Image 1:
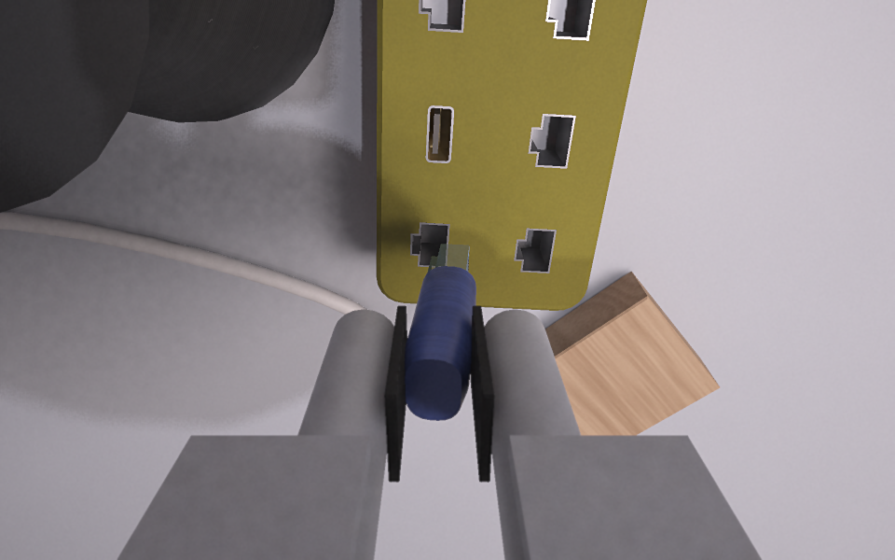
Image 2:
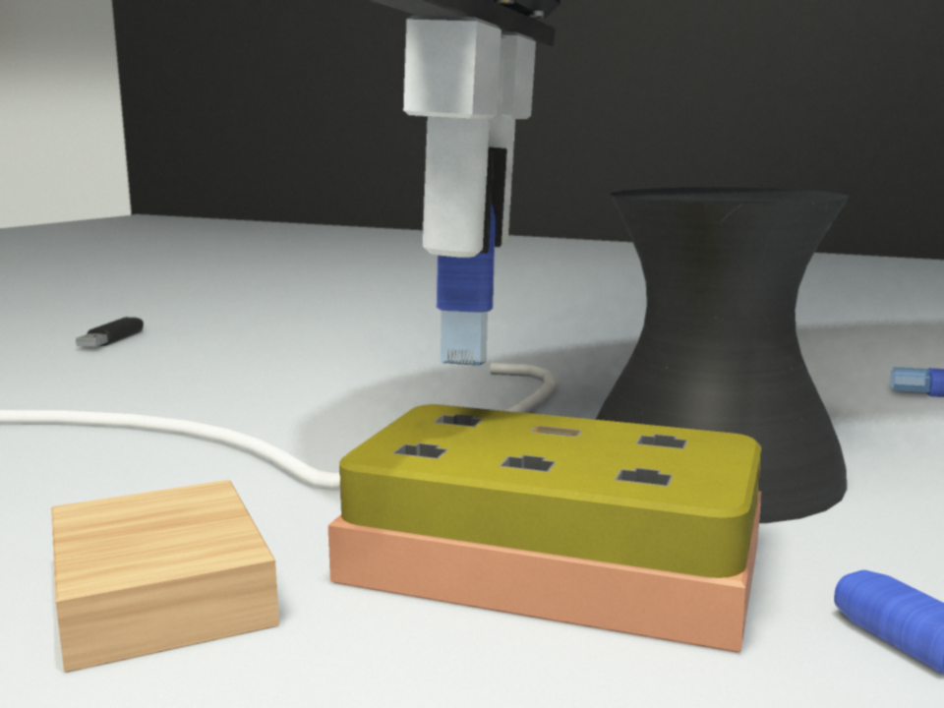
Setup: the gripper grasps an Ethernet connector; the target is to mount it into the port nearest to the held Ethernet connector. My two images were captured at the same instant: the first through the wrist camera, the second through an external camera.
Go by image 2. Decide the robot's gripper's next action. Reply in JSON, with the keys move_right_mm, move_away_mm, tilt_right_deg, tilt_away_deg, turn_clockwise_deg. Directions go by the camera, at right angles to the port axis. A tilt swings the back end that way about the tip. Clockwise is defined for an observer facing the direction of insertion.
{"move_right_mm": -1.7, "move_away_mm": 6.1, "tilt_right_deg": -2, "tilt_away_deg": -5, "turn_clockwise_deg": 3}
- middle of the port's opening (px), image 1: [433, 245]
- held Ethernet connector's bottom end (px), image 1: [454, 266]
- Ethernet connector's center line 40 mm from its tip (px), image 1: [437, 368]
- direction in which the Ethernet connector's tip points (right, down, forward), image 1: [0.10, -0.48, 0.87]
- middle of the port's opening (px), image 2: [458, 420]
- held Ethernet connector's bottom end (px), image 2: [463, 362]
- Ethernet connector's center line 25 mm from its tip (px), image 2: [465, 274]
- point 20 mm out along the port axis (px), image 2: [457, 354]
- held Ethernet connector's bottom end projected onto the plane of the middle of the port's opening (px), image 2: [464, 427]
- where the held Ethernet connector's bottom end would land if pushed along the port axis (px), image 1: [453, 234]
